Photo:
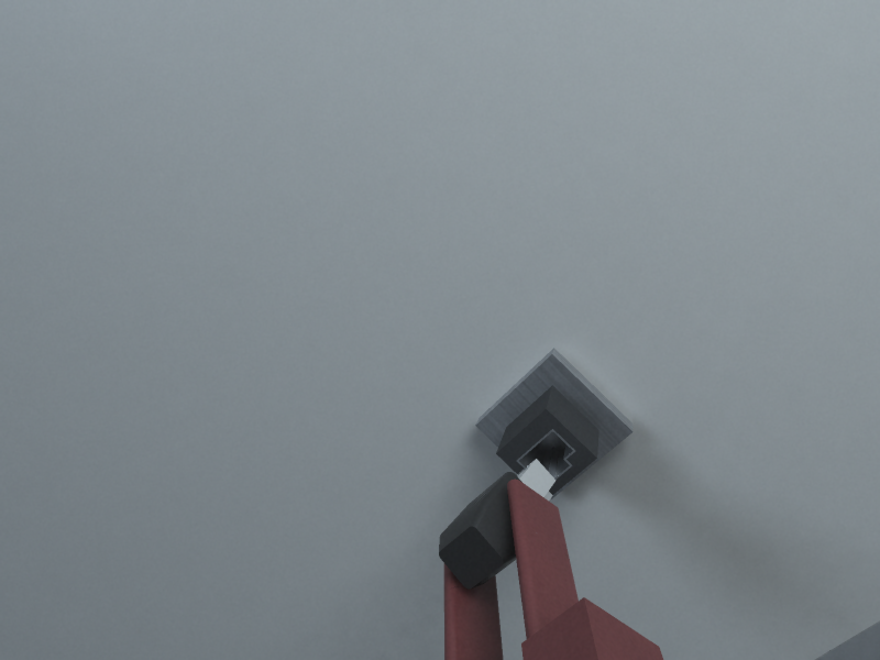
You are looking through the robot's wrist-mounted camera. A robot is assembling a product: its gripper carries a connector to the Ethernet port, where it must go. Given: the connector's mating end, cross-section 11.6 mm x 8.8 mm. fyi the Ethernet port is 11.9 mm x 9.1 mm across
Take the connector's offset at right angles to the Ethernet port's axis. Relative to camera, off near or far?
Far
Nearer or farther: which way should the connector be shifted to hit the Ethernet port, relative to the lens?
Nearer
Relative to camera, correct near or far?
Near
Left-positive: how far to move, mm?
-2.2 mm
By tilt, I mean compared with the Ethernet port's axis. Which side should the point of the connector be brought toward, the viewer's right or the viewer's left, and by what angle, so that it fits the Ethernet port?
The viewer's left, 11°
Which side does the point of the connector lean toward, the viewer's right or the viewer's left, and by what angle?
The viewer's right, 11°
